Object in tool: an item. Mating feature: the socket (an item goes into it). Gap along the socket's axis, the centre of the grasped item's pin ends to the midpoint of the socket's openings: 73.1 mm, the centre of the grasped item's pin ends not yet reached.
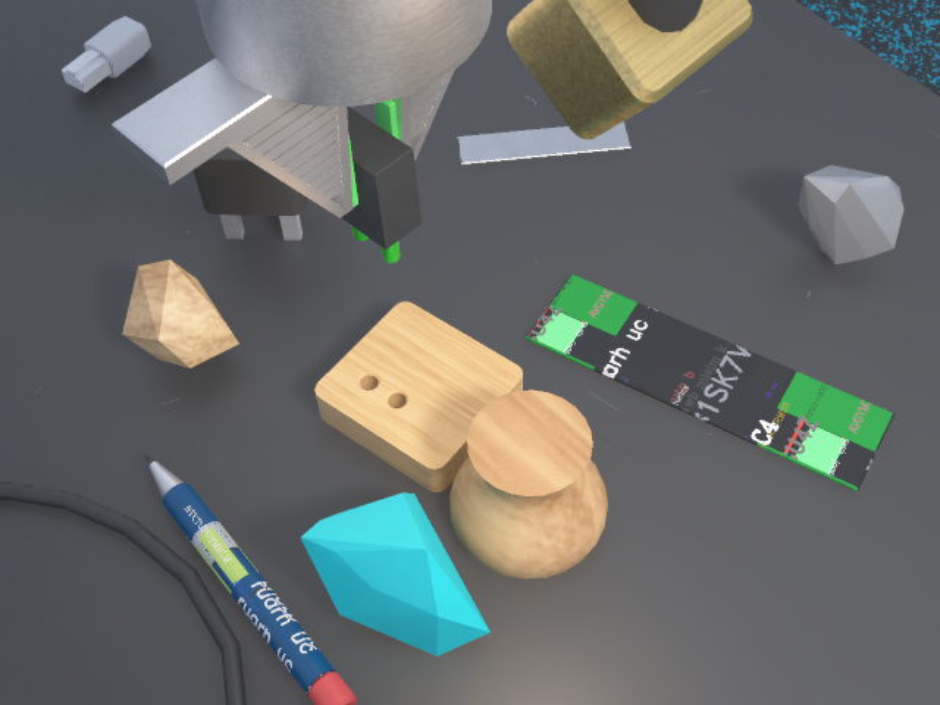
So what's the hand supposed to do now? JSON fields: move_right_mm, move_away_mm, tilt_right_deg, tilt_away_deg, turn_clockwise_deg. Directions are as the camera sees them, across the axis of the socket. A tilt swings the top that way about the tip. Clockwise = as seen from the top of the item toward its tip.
{"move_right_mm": -4.3, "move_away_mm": 3.0, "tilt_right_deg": 1, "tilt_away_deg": -2, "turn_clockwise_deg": -7}
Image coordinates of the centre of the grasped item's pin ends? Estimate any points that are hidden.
(376, 245)
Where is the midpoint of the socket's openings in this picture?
(382, 390)
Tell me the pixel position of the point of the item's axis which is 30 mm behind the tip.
(364, 165)
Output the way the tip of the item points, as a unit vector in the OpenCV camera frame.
[0.05, 0.61, 0.79]
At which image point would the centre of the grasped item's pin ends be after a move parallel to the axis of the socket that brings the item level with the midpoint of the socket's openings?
(396, 395)
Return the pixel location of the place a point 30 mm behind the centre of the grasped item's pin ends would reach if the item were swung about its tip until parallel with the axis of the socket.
(366, 167)
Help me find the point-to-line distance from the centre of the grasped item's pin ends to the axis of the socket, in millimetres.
5.2 mm
